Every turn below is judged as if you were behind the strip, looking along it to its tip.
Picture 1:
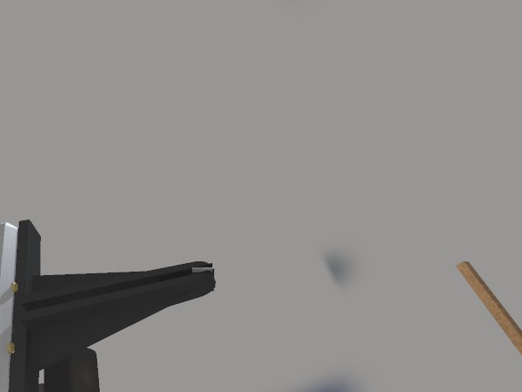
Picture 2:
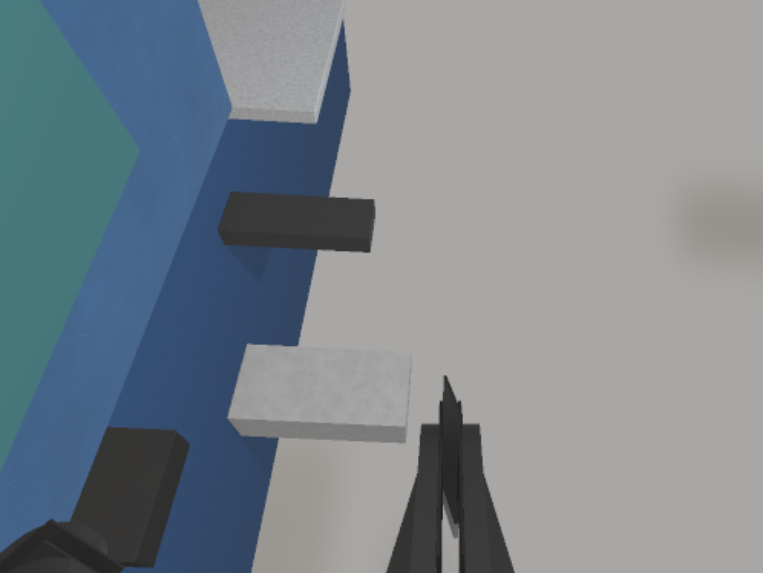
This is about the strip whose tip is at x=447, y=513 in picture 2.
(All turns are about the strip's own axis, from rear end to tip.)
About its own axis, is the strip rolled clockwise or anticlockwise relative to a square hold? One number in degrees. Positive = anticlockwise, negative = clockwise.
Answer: 16.8
